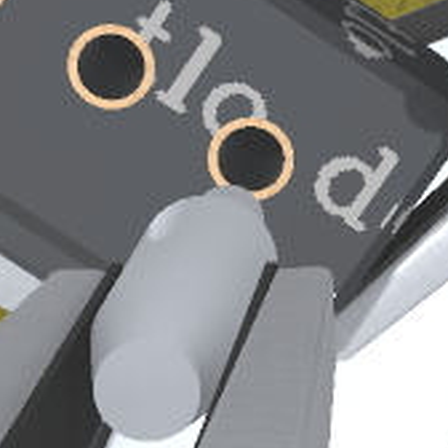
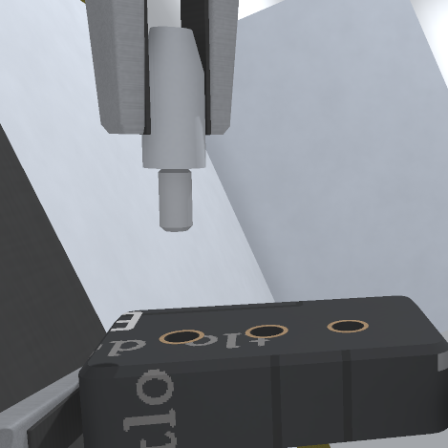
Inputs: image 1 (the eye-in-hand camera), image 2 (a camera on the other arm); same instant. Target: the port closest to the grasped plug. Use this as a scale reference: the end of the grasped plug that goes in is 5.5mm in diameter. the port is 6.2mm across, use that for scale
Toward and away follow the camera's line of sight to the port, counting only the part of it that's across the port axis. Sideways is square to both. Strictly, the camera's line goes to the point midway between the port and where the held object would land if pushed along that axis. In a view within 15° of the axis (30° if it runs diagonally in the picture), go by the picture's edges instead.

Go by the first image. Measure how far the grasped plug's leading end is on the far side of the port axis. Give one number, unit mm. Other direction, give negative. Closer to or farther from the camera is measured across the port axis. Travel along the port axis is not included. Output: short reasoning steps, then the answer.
The first image: tip at (231, 214), port at (250, 159)
The second image: tip at (176, 230), port at (181, 337)
Let g be the gap along the axis, d the offset away from the first image's camera, and s the offset to the right in the first image
s ≈ 0.1 mm
In the first image it looks 4.7 mm out along the axis: 0.32 g + 0.95 d = 4.7
In the second image it looks 18.5 mm out along the axis: 0.95 g + 0.3 d - 0.03 s = 18.5
Solving: g = 20.0 mm, d = -1.8 mm
Answer: -1.8

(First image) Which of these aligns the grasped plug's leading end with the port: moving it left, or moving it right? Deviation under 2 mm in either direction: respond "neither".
neither

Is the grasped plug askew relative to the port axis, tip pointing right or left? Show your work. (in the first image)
Tip at (231, 214)
30 mm back along its center line: (159, 364)
If it were straight, that would be at (173, 366)
The difference has a component of 13.5 px left
At about 15.41 px/mm, that's 13.5 / 15.41 = 0.9 mm
Its tail end leans asin(0.9 / 30) = 2° that way, so its tip points right
Answer: Right

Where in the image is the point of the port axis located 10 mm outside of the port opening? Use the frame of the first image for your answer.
(237, 193)

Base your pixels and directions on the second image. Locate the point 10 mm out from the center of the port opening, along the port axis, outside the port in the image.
(178, 283)

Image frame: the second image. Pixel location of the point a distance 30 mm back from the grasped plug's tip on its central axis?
(171, 54)

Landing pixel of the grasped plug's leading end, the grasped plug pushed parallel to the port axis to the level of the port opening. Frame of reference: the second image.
(182, 339)

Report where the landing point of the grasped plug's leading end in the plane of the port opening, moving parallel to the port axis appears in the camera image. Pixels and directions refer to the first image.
(258, 142)
